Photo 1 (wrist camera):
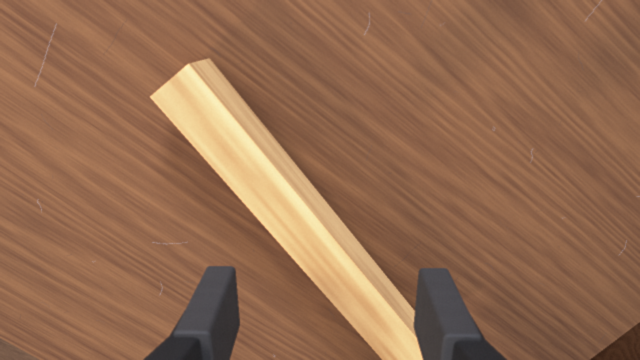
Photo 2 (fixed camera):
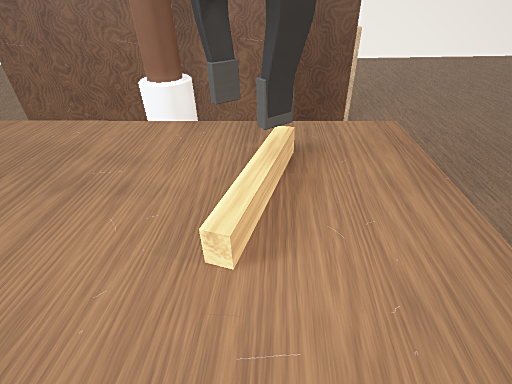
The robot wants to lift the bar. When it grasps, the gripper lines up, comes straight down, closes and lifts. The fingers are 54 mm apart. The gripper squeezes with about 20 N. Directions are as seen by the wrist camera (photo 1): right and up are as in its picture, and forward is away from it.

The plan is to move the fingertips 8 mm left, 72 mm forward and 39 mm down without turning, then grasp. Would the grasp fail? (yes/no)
yes
